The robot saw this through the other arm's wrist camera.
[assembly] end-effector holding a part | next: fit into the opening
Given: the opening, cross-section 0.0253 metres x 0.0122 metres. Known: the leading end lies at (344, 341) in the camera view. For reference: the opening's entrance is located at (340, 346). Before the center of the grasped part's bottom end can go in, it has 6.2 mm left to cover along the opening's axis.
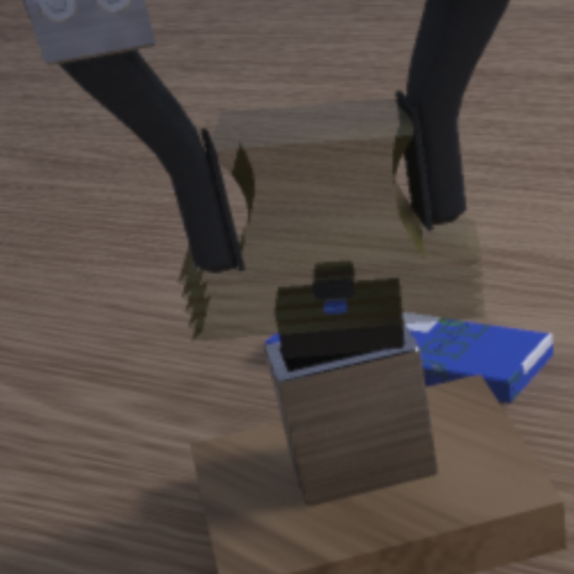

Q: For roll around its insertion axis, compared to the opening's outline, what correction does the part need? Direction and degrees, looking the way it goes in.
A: Counterclockwise 13°
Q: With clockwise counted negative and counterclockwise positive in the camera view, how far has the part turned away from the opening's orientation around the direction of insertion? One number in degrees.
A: -13°
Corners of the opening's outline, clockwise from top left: (278, 347), (390, 322), (404, 345), (287, 372)
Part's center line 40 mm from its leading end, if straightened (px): (305, 138)
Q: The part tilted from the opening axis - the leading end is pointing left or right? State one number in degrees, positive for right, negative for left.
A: -3
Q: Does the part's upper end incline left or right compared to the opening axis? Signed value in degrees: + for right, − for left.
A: 3
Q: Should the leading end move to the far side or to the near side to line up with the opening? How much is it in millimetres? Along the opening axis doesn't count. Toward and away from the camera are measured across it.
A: Far side, 10.4 mm
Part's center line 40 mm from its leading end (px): (315, 136)
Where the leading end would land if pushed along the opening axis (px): (350, 368)
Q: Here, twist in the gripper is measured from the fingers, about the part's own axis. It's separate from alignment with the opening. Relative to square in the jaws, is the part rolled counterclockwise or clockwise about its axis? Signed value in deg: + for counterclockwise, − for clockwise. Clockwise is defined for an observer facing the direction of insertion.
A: -13
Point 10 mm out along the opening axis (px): (332, 302)
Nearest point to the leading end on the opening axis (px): (335, 319)
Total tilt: 3°
